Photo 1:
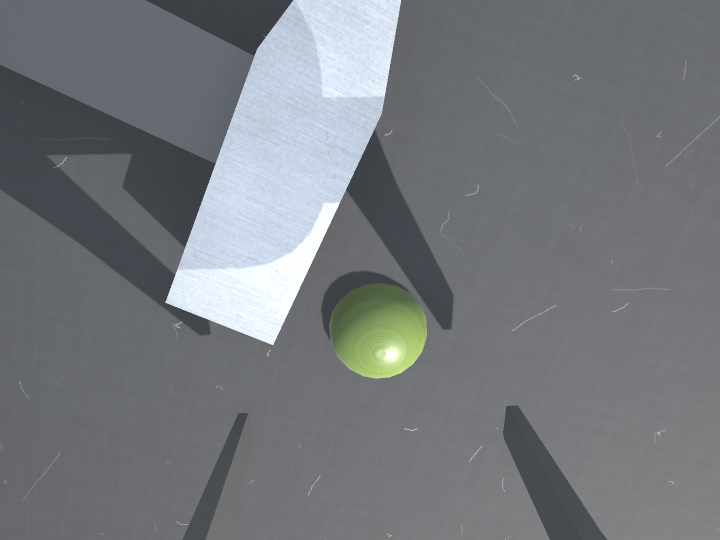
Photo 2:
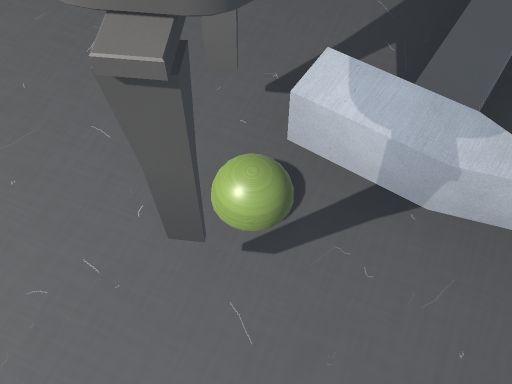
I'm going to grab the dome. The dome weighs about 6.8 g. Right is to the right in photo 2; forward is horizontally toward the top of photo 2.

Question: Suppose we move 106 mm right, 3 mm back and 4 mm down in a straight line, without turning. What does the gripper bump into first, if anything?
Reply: The hammer
